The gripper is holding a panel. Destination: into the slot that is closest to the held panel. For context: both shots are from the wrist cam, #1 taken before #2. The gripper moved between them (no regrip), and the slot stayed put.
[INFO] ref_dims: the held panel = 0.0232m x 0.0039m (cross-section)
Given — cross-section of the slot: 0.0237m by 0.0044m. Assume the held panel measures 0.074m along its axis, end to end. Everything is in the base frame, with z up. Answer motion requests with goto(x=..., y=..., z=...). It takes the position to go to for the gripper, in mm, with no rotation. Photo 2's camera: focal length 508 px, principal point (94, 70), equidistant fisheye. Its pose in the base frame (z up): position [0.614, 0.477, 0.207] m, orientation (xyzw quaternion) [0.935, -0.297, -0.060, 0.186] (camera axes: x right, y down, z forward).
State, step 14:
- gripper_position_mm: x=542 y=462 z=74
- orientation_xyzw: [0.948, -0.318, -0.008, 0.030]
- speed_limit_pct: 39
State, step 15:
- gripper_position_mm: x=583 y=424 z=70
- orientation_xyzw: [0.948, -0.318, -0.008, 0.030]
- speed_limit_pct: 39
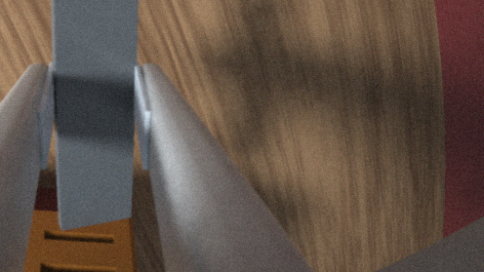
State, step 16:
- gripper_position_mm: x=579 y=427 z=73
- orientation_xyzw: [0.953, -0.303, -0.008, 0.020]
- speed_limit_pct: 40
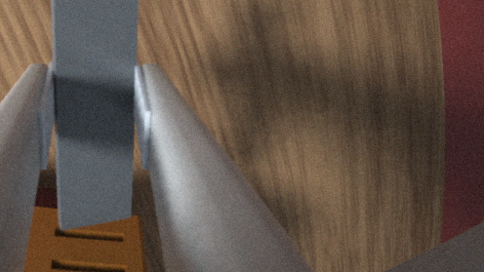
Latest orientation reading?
[0.953, -0.303, -0.008, 0.020]
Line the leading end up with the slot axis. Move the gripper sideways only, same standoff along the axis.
goto(x=578, y=428, z=69)
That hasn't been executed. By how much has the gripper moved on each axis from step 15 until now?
x=-4 y=3 z=3
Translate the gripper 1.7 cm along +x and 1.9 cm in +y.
goto(x=596, y=446, z=73)
